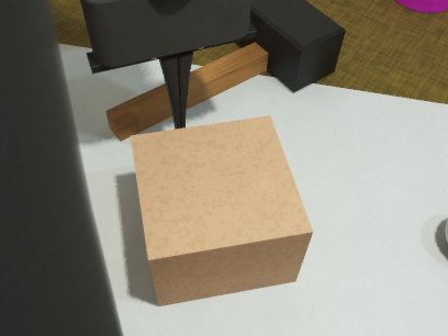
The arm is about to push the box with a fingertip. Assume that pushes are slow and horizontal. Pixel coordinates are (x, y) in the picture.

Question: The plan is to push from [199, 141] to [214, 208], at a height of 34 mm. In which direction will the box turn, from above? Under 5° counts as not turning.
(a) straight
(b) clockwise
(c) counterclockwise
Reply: a

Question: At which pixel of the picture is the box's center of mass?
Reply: [215, 210]

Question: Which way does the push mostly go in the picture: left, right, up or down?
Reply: down
